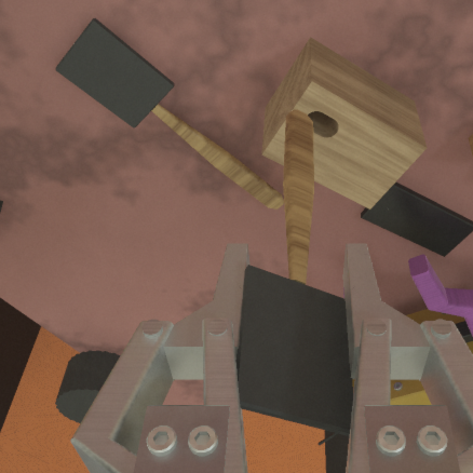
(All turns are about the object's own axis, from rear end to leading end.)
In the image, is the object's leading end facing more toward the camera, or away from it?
Away
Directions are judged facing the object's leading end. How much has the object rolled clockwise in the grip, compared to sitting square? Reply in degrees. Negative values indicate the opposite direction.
-28.4
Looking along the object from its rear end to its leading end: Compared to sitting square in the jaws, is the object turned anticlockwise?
No
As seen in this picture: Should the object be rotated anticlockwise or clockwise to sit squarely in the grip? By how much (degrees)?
Anticlockwise, 28.4°
